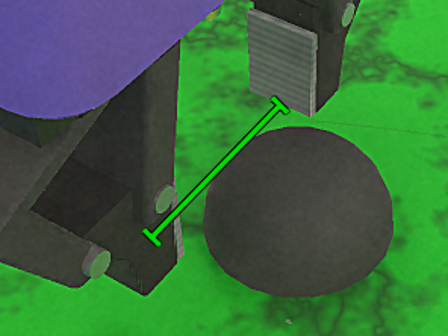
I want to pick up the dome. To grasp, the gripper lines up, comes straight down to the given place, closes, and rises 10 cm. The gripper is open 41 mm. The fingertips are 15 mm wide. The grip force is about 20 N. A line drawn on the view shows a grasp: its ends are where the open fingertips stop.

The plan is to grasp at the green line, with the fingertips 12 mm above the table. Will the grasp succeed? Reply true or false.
false
